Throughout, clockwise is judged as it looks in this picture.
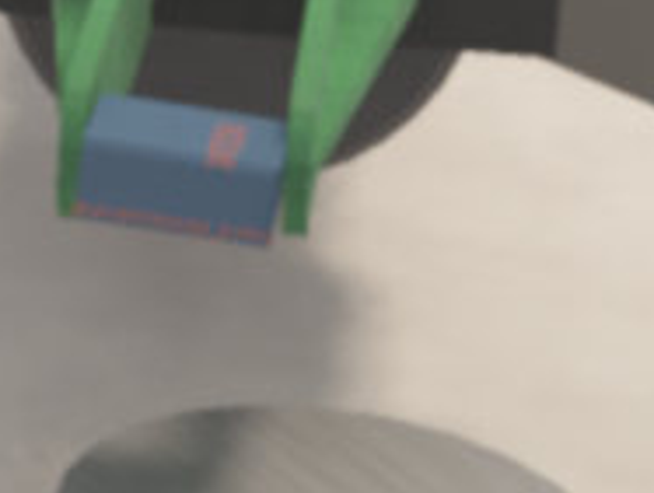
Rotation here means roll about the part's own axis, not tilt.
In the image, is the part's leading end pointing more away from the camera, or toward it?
toward

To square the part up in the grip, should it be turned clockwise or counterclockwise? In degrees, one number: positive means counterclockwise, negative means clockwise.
+4

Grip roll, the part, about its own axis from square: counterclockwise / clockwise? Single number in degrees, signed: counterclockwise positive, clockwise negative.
-4
